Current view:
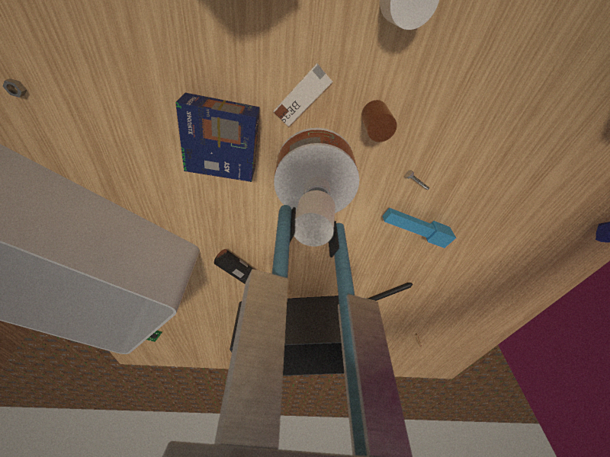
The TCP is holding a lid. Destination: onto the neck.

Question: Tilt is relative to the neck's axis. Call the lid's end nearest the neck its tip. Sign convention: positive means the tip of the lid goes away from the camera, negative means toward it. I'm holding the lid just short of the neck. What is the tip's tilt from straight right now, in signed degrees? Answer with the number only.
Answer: 7
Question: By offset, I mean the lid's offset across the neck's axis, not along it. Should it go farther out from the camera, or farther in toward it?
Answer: Farther out from the camera, 5.0 mm.
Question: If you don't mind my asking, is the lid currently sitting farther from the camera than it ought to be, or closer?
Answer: closer
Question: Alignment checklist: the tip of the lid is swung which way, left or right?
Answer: right
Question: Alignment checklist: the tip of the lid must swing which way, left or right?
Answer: left
